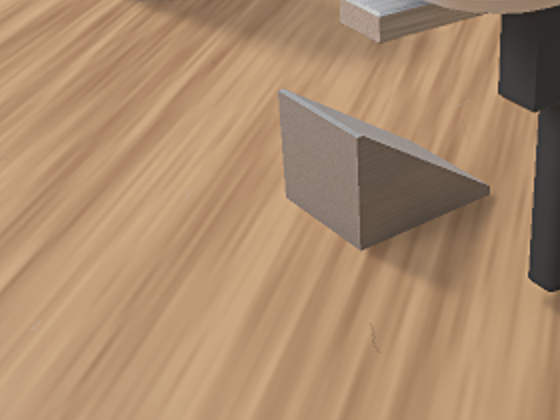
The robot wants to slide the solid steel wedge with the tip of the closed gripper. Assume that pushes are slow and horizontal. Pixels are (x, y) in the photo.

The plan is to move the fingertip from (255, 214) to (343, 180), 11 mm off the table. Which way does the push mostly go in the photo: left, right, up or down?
right

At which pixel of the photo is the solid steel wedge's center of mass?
(369, 167)

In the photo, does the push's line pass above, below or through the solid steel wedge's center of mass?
Through it

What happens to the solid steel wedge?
It slides along with almost no turn.
